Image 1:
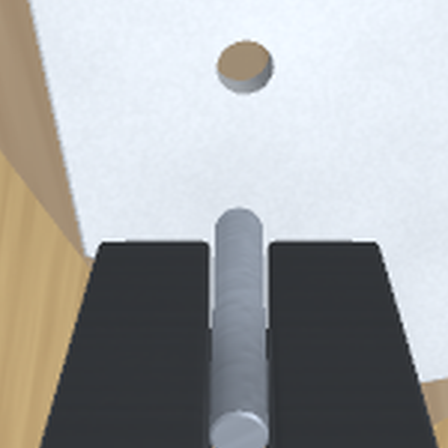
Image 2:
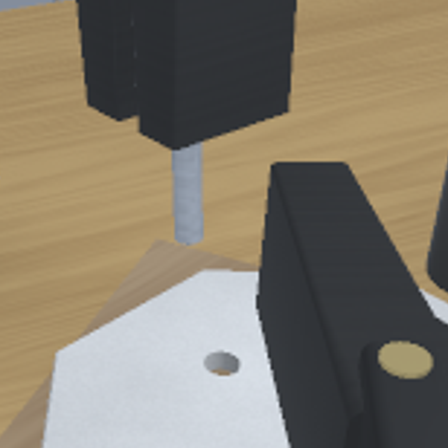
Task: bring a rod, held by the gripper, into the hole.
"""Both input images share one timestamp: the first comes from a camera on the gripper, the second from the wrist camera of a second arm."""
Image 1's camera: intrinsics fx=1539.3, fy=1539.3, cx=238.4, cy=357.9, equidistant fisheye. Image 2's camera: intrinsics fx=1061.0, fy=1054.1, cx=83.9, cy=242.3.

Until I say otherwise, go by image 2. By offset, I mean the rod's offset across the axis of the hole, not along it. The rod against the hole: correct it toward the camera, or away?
away
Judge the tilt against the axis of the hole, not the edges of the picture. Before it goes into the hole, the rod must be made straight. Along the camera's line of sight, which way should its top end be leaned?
Toward the camera
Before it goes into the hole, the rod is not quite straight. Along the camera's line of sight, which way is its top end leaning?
Away from the camera
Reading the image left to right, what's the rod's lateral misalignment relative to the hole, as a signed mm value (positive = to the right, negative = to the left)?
-7.3 mm
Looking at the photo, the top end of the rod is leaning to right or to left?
left
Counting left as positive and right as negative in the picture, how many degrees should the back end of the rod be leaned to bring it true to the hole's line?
-4°
